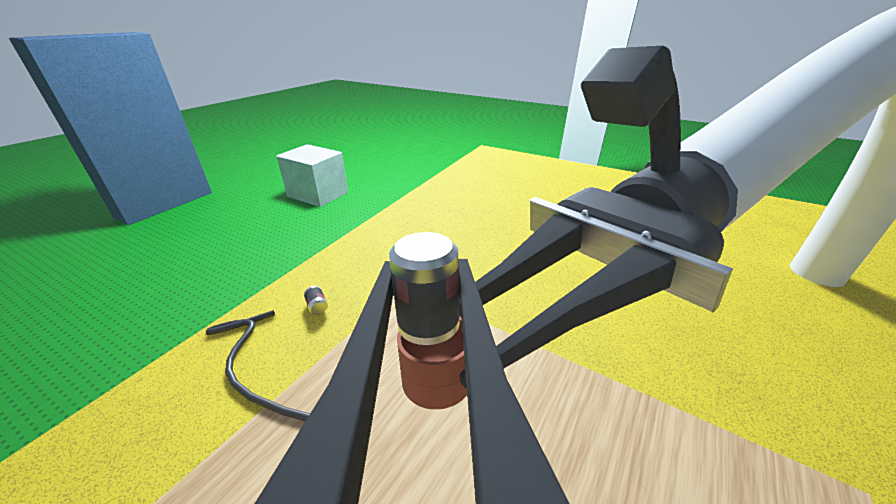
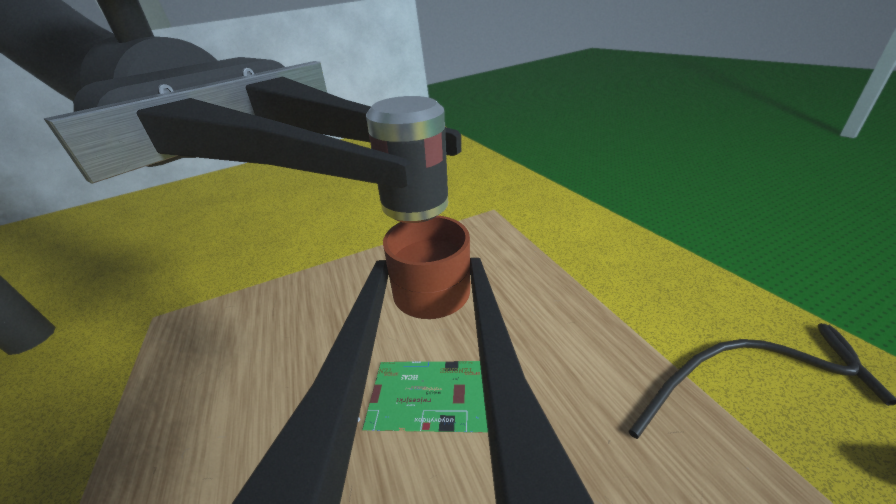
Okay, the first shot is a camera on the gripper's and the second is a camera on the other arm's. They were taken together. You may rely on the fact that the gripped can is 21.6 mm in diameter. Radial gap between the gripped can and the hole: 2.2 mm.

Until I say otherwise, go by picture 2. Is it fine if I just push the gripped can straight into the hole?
Not yet. Move the gripped can 2.5 mm right and 4.6 mm closer to the camera. Then guide it straight in.
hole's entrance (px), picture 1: x=435, y=335
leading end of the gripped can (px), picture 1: x=428, y=326
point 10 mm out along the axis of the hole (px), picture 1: x=434, y=314
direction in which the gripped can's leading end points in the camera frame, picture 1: [0.02, 0.86, 0.50]
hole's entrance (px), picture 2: x=426, y=237
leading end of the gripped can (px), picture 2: x=415, y=208
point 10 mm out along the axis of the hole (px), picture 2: x=423, y=211
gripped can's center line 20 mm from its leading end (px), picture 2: x=409, y=149
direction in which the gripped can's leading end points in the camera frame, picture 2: [0.04, 0.80, 0.60]
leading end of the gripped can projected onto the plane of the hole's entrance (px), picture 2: x=418, y=230
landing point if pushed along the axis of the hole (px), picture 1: x=429, y=344
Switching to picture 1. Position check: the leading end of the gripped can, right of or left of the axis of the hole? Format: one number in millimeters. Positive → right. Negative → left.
-2.2
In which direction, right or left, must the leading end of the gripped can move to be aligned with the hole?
right
